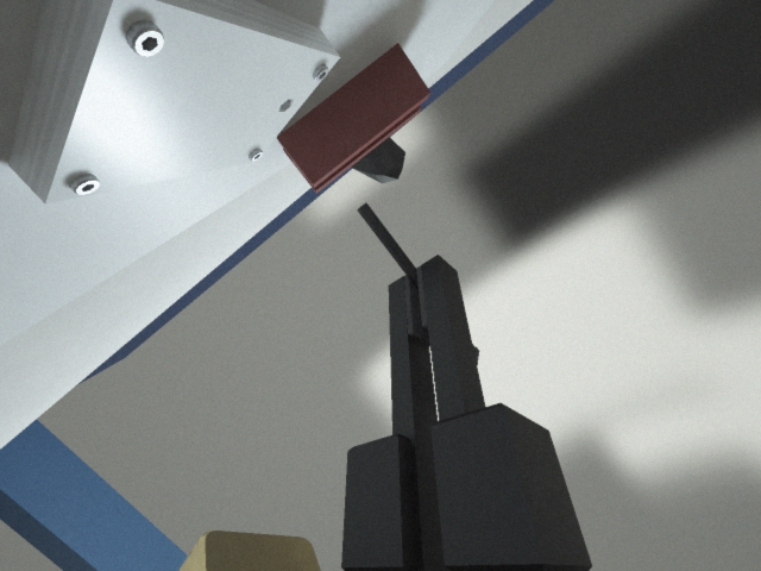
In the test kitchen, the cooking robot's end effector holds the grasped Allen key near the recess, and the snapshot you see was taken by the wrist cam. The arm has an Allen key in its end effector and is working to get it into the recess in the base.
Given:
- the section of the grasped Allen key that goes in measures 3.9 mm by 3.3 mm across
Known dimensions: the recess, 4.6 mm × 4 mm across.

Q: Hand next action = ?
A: It's lined up and straight, so slide it straight in.
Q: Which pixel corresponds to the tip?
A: [361, 206]
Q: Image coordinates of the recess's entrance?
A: [286, 105]
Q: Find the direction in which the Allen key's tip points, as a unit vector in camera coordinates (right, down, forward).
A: [-0.61, -0.77, -0.17]
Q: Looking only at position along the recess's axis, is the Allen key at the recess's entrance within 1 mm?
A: no
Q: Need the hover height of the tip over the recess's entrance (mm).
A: 35.7
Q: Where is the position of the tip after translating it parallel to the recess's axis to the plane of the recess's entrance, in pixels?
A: [285, 105]
